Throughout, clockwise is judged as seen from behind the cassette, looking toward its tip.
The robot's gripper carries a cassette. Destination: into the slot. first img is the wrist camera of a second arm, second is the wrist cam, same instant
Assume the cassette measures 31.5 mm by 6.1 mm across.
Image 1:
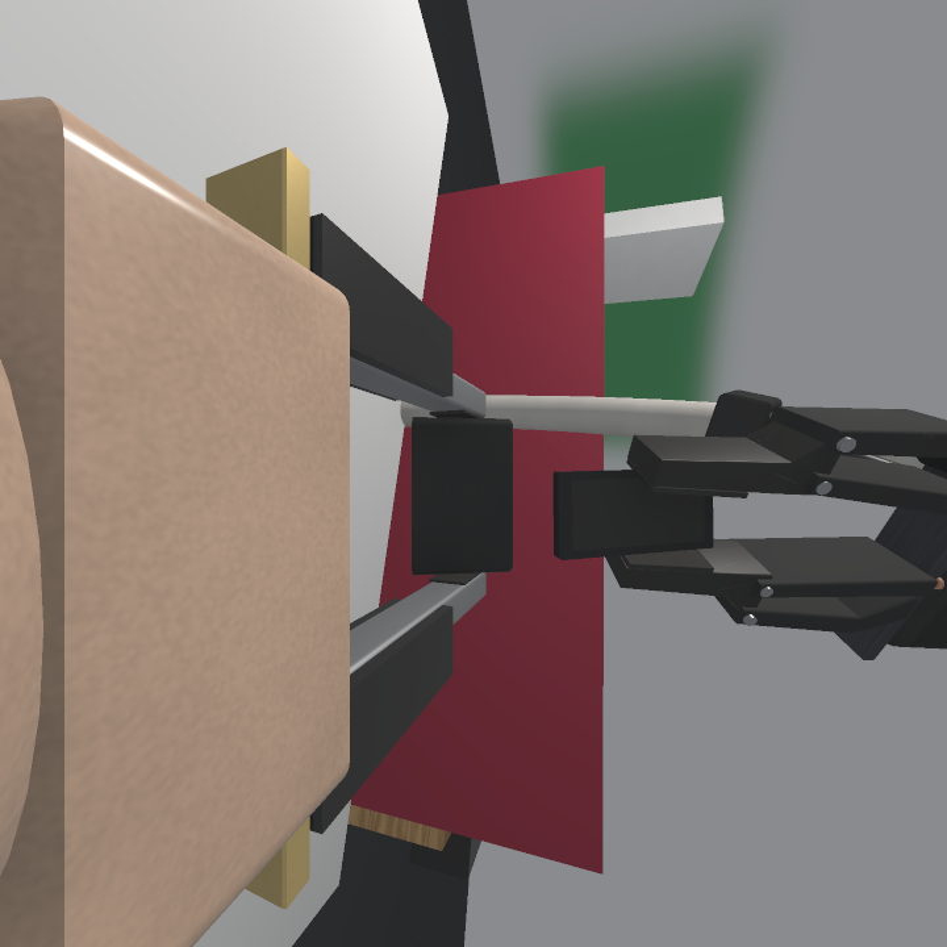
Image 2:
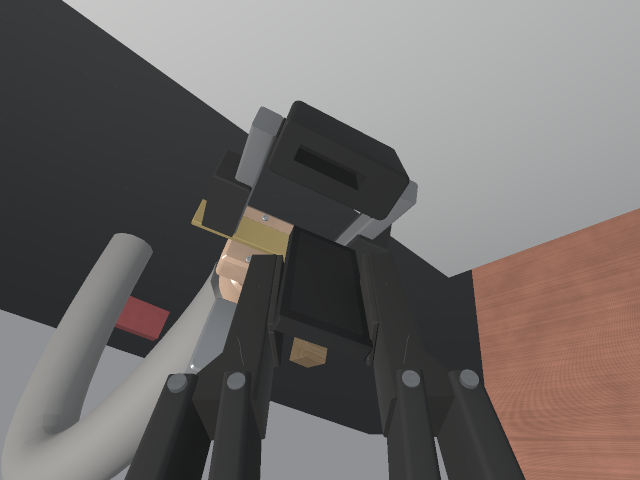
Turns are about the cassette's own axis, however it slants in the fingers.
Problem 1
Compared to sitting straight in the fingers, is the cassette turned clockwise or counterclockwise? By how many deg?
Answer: Clockwise, 25°
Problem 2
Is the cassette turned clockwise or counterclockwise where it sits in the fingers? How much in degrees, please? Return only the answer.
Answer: Clockwise, 25°
